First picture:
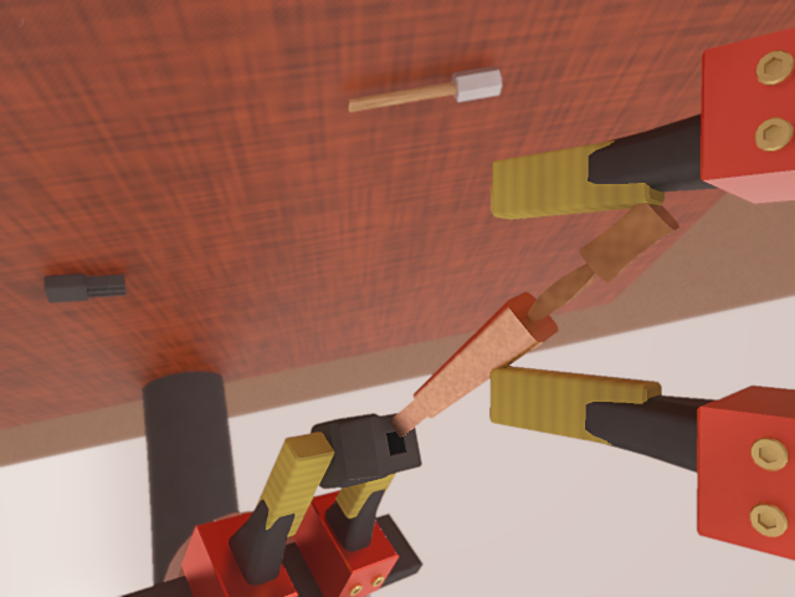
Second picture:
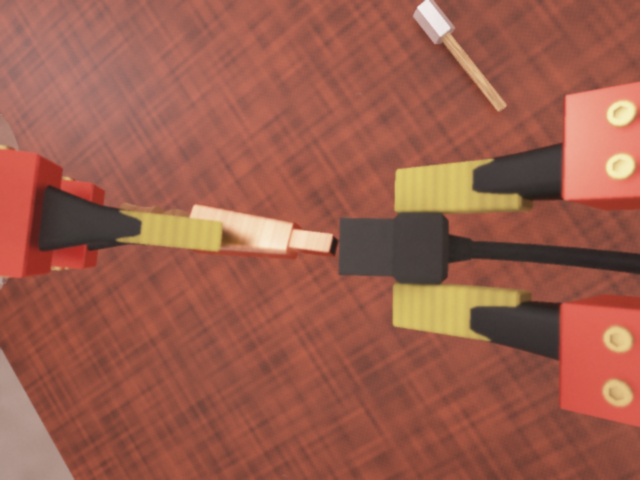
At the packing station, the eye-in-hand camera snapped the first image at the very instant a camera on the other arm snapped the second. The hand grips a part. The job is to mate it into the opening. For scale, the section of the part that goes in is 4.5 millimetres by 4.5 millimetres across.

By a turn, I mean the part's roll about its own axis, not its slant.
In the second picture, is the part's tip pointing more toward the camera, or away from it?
Toward
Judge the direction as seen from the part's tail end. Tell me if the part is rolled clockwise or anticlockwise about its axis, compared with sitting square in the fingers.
Anticlockwise
